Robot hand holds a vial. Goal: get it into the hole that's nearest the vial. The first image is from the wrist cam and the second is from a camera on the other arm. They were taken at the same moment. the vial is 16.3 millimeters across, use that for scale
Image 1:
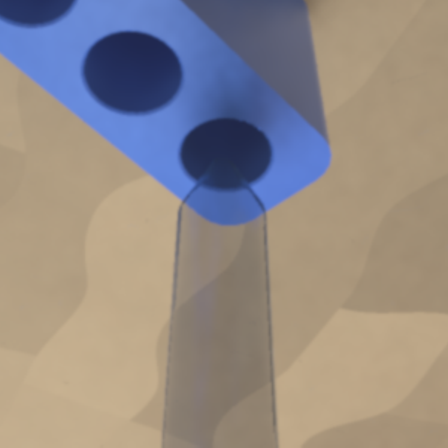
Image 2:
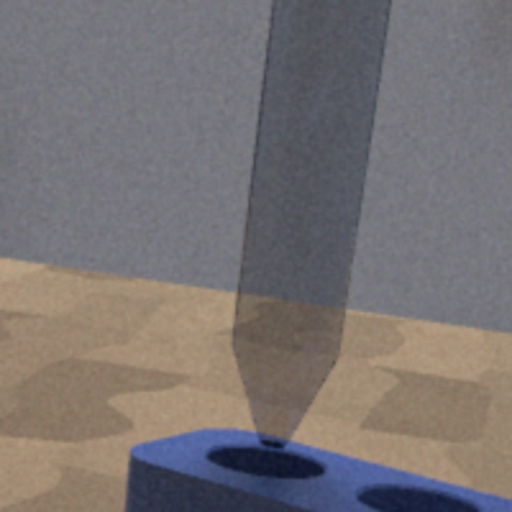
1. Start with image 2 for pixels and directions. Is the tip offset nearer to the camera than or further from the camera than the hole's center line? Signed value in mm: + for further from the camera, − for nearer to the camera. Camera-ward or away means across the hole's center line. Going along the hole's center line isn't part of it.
0.3
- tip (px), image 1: (222, 164)
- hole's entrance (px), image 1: (225, 156)
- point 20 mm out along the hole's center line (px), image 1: (225, 227)
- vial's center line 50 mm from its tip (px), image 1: (220, 384)
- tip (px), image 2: (272, 444)
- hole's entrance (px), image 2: (266, 460)
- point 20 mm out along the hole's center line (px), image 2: (283, 330)
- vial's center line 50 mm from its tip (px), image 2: (318, 100)
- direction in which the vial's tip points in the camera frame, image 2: [-0.12, 0.93, 0.34]
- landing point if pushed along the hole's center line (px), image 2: (270, 460)
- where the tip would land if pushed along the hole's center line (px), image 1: (222, 156)
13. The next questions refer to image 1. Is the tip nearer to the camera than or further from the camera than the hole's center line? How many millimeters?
0.0 mm
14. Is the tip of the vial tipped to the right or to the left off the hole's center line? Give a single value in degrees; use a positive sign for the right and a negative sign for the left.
0
